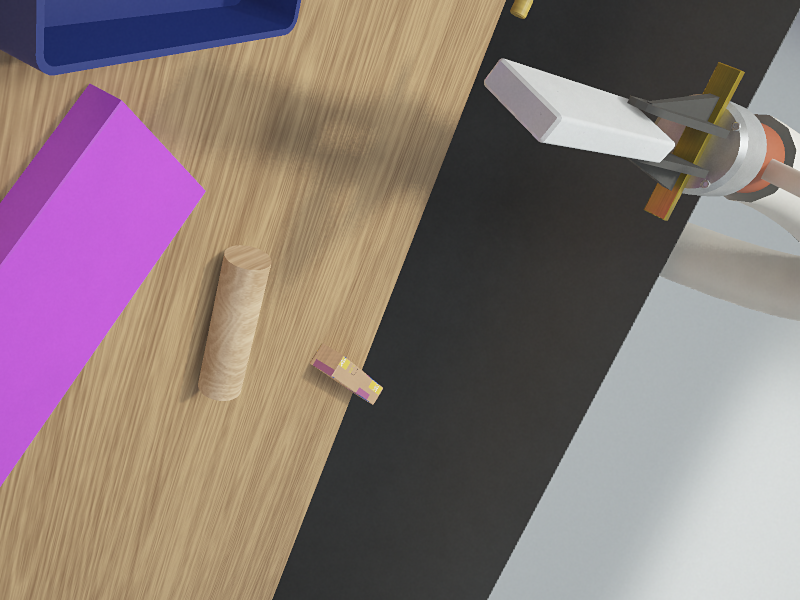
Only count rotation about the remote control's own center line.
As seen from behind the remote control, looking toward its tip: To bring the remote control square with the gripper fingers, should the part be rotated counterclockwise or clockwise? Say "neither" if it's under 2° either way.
Clockwise
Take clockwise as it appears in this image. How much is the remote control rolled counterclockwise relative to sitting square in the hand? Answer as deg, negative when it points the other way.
-17
